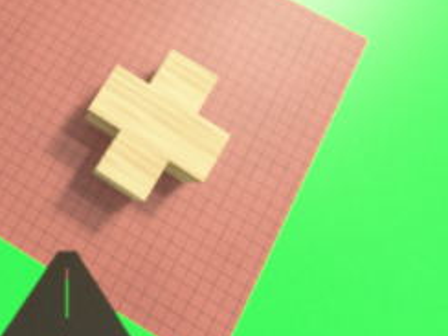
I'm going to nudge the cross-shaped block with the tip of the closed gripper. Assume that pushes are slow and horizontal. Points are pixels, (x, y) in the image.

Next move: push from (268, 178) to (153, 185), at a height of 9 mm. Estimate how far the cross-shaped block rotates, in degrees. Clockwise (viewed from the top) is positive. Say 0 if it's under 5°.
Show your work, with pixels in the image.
In the image, it goes mostly left.
The center of mass is at (152, 126).
The push's line passes below the center of mass.
Pushing left, below the center of mass, turns it clockwise.
Answer: 30
